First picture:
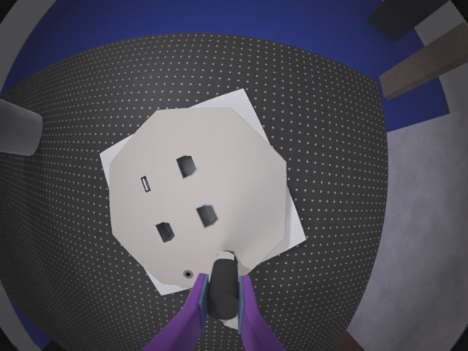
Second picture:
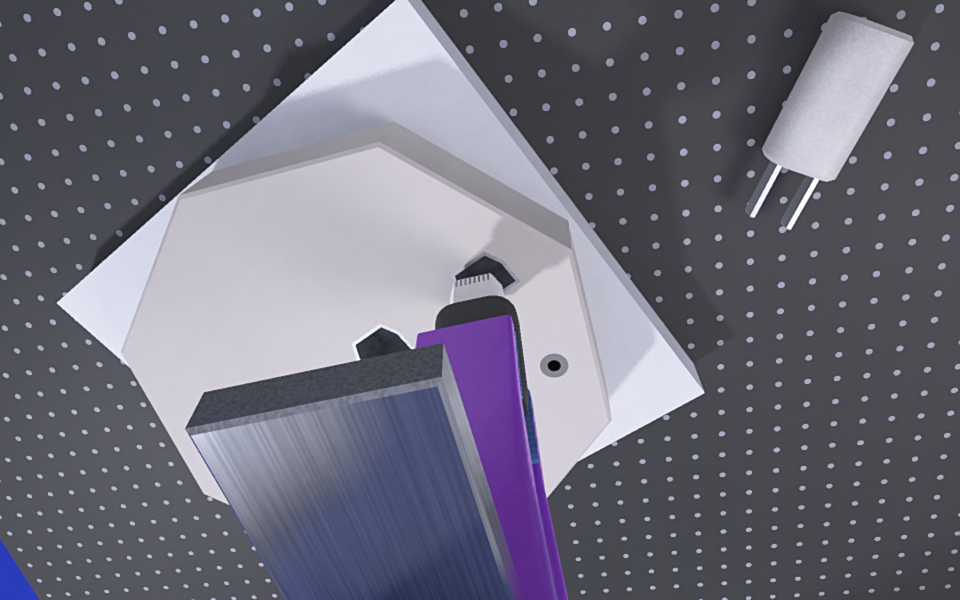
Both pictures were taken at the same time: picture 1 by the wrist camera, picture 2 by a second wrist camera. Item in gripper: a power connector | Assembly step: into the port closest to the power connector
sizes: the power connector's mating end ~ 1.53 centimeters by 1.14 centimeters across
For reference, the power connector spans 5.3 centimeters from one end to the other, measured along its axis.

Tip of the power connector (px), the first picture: (226, 260)
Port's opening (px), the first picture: (228, 260)
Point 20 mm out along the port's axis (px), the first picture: (230, 272)
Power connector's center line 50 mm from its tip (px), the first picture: (222, 304)
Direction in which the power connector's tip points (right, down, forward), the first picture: [0.00, -0.03, 1.00]
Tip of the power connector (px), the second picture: (476, 293)
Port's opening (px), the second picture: (482, 280)
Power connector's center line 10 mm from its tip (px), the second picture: (477, 311)
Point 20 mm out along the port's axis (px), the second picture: (477, 312)
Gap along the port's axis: 3.6 mm
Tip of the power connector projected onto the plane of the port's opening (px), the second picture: (477, 287)
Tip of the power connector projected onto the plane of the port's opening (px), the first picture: (226, 258)

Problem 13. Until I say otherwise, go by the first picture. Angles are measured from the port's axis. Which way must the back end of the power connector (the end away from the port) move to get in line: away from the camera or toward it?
Toward it

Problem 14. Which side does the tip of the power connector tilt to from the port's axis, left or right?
Right

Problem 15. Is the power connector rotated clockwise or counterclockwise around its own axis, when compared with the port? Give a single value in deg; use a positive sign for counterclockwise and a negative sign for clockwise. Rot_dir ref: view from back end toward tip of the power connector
-25
